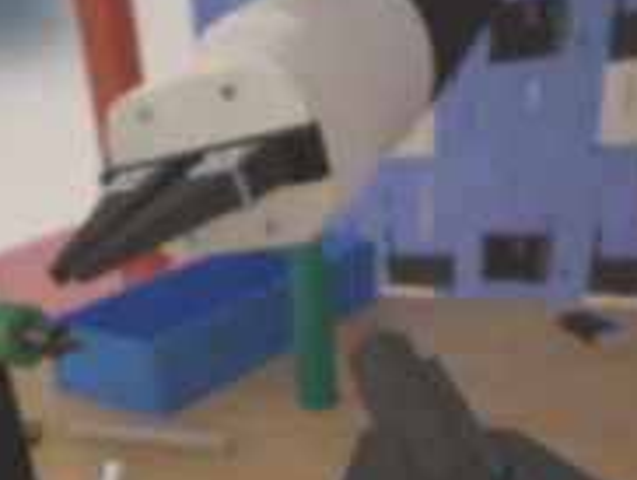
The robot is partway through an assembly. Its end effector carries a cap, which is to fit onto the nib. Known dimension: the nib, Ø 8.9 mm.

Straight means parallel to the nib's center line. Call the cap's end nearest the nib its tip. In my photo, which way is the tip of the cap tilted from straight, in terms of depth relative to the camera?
Away from the camera
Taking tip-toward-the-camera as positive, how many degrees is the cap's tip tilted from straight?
-44 degrees
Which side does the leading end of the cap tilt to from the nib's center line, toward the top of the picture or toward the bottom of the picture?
up
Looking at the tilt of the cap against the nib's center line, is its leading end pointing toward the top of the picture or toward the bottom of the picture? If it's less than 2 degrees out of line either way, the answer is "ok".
up
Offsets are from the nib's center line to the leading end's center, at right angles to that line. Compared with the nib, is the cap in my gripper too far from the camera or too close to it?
It's too far from the camera.
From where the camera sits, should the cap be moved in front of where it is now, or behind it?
in front
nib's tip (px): (80, 345)
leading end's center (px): (381, 360)
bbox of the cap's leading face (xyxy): [348, 329, 415, 389]
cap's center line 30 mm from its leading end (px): (425, 447)
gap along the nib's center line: 70 mm
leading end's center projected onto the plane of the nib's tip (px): (116, 324)
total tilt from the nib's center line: 50 degrees
